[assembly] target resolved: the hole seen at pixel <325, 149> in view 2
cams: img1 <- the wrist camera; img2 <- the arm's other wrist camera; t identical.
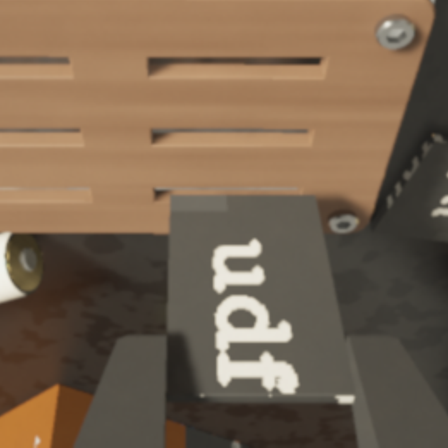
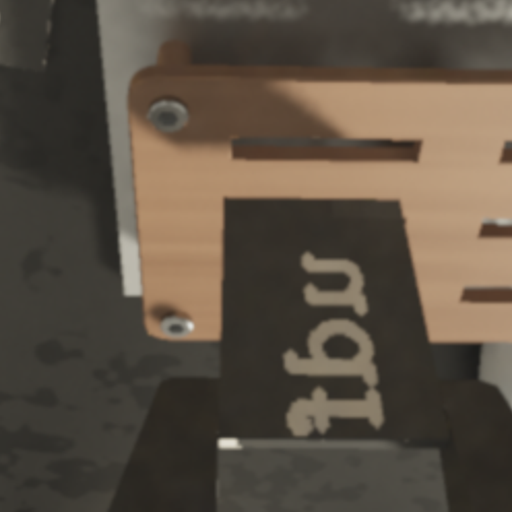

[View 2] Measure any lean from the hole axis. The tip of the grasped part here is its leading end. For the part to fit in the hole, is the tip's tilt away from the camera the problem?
No

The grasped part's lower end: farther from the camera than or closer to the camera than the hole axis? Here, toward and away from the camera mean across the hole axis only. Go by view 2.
Farther

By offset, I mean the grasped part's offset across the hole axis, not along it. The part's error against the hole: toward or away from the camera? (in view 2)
Away
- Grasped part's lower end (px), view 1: (242, 197)
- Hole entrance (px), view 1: (227, 195)
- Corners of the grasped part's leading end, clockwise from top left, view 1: (169, 193), (314, 193), (313, 201), (170, 201)
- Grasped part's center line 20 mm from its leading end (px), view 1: (252, 310)
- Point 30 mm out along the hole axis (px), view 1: (237, 371)
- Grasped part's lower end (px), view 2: (311, 201)
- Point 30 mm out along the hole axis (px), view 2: (353, 346)
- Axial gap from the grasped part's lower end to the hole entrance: 4.4 mm
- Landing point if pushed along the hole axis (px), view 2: (308, 178)
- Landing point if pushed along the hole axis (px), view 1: (240, 176)

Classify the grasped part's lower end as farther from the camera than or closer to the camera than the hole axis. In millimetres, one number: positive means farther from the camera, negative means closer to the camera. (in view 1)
-5.3

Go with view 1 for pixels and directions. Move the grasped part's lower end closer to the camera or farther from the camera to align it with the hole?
Farther
